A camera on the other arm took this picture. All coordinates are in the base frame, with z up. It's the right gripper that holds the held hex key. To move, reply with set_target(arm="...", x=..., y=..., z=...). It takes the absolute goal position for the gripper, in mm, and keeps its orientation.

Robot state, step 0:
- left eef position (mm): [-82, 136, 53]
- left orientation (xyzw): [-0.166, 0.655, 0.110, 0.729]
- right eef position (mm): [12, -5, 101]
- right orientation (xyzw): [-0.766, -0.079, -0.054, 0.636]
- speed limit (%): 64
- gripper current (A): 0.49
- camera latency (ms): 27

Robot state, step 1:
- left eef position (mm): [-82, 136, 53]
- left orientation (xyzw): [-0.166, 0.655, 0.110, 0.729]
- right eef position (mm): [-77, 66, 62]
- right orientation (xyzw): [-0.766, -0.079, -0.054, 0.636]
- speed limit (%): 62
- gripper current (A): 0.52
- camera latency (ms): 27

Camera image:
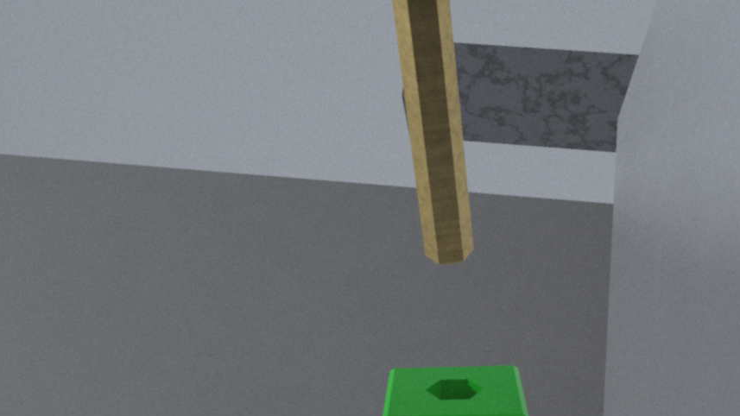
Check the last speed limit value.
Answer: 62%
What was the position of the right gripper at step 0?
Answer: [12, -5, 101]
